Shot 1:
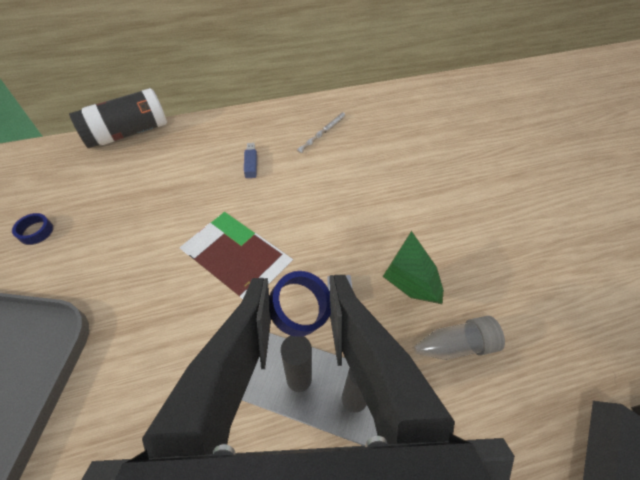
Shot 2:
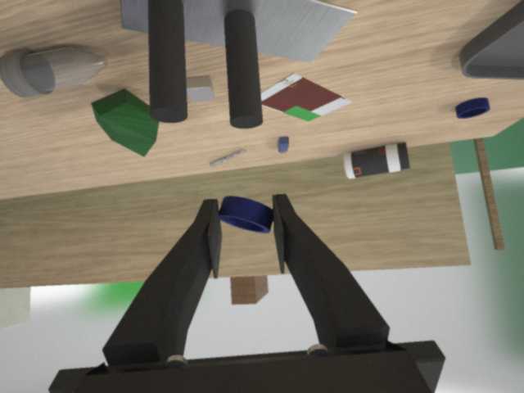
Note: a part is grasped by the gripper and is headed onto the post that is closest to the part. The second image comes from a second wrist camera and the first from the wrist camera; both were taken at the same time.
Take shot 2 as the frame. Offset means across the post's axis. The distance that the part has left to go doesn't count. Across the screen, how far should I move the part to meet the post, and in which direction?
1.7 mm to the right

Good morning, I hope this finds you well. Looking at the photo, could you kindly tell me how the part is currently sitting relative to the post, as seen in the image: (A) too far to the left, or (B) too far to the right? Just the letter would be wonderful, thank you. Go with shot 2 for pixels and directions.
A

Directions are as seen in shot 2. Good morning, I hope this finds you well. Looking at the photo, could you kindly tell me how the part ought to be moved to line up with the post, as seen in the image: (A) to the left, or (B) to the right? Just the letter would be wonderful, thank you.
B

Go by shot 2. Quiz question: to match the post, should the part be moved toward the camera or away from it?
Toward it

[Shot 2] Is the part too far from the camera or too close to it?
Too far from the camera, by 5.3 mm.

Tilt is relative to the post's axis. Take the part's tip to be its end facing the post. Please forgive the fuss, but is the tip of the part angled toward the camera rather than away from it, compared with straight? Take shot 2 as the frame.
No

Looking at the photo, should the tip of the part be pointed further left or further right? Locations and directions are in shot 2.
It should be pointed further left.

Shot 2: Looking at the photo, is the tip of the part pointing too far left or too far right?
It's pointing too far right.
